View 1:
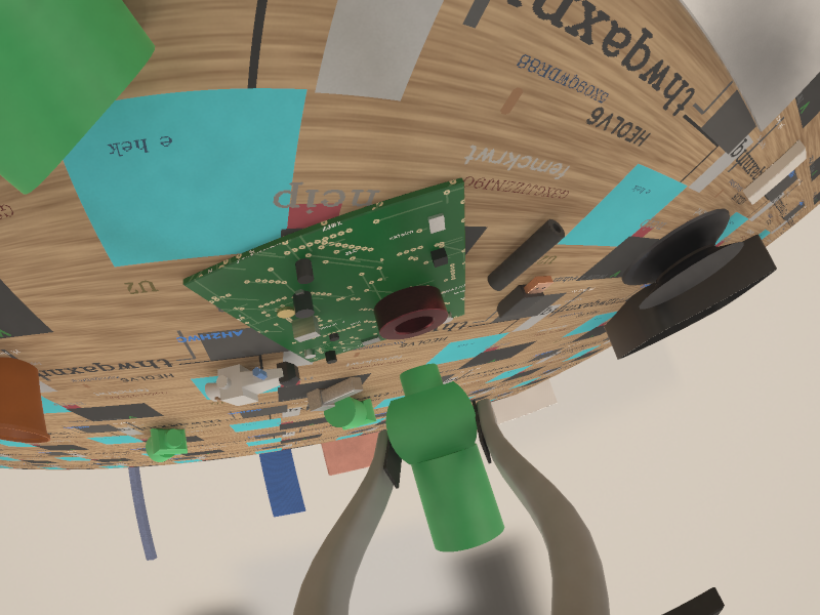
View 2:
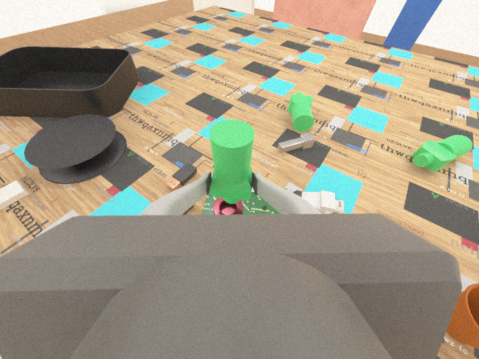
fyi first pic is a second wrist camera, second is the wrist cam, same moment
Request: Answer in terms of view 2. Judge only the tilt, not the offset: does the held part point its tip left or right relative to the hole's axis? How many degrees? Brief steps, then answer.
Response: Tip at (232, 196)
50 mm back along its center line: (232, 160)
If it were straight, that would be at (231, 162)
The difference has a component of 0.2 px right
At about 1.3 px/mm, that's 0.2 / 1.3 = 0.2 mm
Its rear end leans asin(0.2 / 50) = 0° that way
=> 0°

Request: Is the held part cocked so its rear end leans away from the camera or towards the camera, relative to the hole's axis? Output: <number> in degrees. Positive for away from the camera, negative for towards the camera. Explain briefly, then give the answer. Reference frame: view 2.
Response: Tip at (232, 196)
50 mm back along its center line: (232, 160)
If it were straight, that would be at (231, 162)
The difference has a component of 1.9 px away from the camera
At about 0.97 px/mm, that's 1.9 / 0.97 = 2.0 mm
Its rear end leans asin(2.0 / 50) = 2° that way, so its tip points towards the camera
=> 2

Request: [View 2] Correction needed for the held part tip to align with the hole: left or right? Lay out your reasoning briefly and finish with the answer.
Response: Tip at (232, 196), hole at (228, 206)
Gap along the axis ≈ 19.5 mm
Pushed straight in, it lands at (232, 206)
Its miss has a component of 4.0 px right
Scale that way ≈ 0.95 px/mm
Offset = 4.0 / 0.95 = 4.2 mm
=> Left
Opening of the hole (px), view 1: (414, 325)
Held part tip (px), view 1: (418, 370)
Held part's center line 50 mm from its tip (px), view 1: (452, 481)
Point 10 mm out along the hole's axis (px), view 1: (420, 346)
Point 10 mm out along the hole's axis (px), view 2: (227, 202)
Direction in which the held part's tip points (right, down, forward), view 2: [-0.03, 0.63, 0.78]
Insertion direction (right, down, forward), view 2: [-0.03, 0.60, 0.80]
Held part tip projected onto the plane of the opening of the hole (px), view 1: (406, 329)
